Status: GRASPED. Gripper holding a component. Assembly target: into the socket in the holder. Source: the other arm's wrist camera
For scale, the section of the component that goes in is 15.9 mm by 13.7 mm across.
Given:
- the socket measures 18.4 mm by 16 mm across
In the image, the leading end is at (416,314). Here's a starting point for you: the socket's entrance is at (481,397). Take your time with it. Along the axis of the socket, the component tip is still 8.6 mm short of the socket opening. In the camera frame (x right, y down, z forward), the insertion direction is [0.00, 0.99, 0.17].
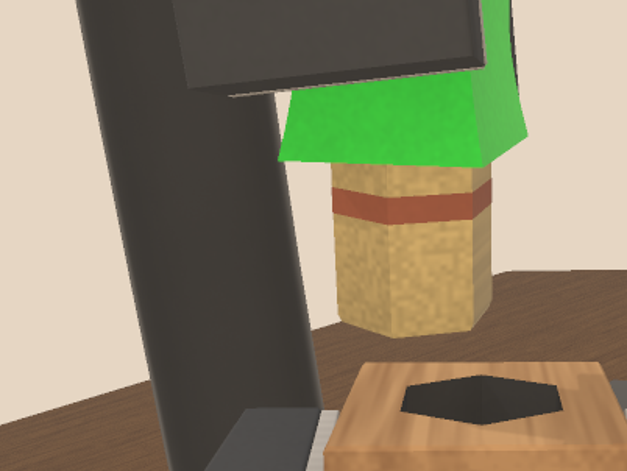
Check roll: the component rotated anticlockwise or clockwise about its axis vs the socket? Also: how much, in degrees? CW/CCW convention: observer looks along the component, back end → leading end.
14° clockwise
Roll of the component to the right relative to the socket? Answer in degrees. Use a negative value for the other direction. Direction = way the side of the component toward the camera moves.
-14
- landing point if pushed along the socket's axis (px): (417,397)
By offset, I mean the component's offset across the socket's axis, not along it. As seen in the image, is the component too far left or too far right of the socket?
Too far left
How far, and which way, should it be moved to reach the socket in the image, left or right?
6.5 mm right
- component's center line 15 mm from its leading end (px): (413,166)
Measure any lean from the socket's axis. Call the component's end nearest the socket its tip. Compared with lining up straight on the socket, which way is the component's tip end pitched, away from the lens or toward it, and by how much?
Away from the lens, 6°
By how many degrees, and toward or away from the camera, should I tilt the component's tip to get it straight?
6 degrees, toward the camera.
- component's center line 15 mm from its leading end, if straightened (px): (414,165)
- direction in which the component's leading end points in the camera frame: [0.00, 0.96, 0.27]
